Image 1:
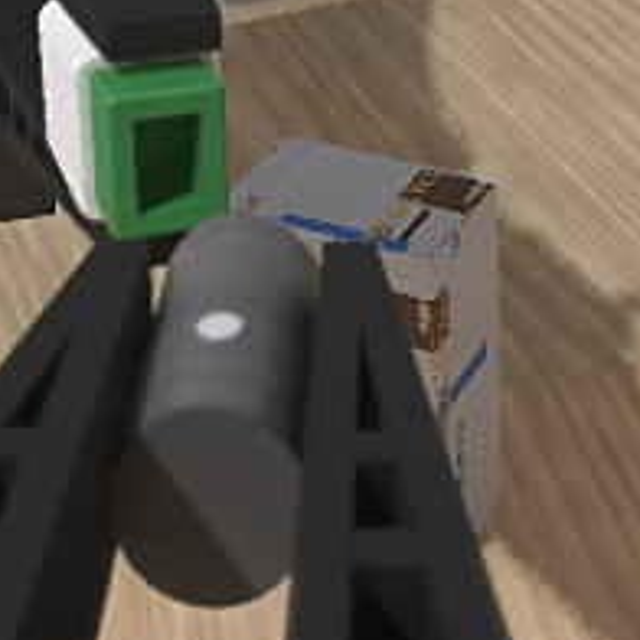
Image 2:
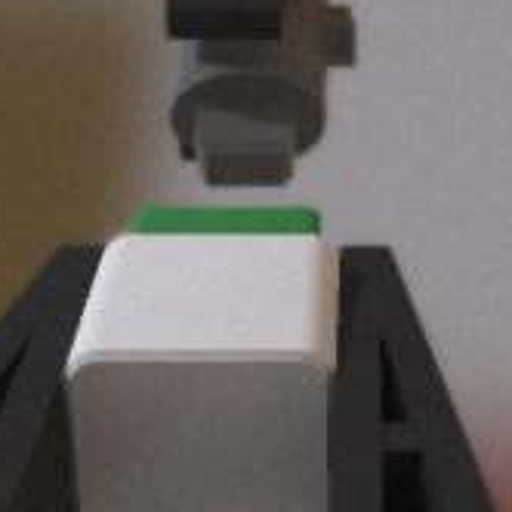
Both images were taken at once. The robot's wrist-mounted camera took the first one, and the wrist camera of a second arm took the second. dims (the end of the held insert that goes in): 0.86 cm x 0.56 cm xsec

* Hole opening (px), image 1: (169, 164)
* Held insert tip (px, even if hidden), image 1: (251, 260)
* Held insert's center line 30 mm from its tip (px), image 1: (212, 495)
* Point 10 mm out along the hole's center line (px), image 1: (198, 211)
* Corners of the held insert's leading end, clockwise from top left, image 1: (222, 221), (278, 222), (280, 299), (224, 298)
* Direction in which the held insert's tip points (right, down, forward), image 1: [0.01, -0.38, 0.92]
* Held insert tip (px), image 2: (243, 170)
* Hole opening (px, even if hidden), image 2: (231, 267)
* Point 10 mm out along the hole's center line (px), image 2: (241, 210)
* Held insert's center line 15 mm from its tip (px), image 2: (253, 59)
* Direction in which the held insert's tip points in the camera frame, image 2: [-0.01, 0.68, -0.73]
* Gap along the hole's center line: 20.9 mm
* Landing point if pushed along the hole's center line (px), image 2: (224, 283)
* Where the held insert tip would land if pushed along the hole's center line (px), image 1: (183, 155)

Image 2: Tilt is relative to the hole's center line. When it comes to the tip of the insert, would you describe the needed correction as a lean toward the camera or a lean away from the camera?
Toward

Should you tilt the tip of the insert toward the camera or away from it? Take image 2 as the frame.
toward

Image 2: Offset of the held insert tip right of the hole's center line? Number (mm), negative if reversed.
-0.4

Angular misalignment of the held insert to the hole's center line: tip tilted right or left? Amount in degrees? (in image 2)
Right, 3°

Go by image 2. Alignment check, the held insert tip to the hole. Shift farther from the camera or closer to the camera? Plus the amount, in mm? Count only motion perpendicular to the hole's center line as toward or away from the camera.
Closer, 1.4 mm

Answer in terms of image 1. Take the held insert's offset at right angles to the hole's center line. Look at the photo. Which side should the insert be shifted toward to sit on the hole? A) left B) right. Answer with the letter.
A

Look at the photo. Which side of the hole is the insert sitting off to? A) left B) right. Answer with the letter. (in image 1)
B
